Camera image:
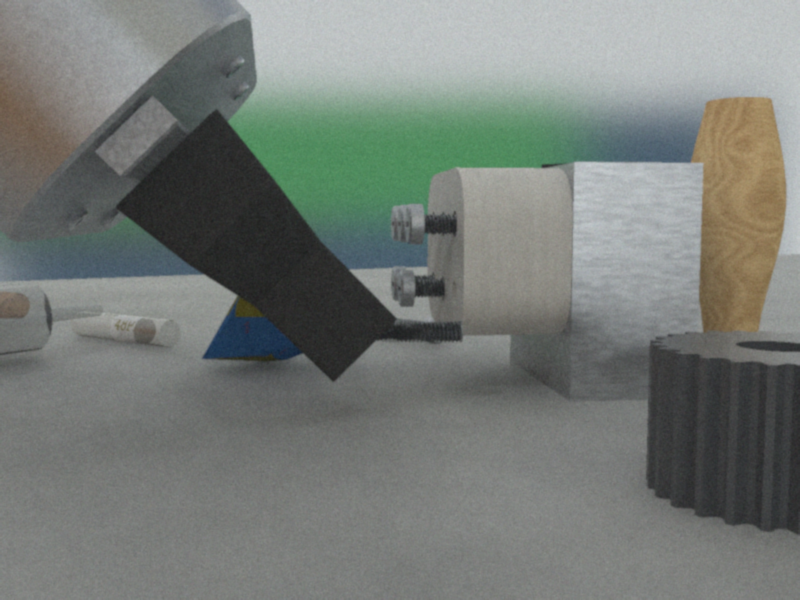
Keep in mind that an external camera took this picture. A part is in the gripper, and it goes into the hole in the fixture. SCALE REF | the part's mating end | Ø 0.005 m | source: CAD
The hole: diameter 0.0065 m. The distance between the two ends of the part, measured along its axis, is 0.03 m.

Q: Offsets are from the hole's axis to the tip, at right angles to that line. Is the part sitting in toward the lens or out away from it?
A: in
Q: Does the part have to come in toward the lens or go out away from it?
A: out
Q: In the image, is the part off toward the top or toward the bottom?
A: Bottom
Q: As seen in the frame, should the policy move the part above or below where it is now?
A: Above
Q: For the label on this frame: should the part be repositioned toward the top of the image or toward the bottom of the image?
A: Top
